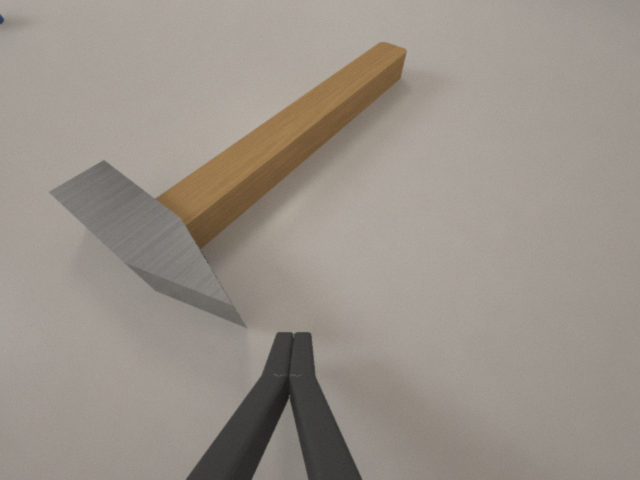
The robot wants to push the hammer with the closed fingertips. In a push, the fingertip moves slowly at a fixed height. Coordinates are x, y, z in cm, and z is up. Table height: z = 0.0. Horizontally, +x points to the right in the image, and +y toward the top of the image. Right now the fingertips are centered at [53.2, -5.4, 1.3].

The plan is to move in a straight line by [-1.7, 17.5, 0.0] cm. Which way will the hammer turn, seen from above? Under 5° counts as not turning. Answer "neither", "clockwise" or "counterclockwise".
counterclockwise

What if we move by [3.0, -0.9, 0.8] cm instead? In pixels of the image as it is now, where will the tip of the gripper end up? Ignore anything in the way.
[370, 365]

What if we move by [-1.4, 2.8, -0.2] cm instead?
[267, 285]

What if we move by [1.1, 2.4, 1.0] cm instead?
[320, 283]
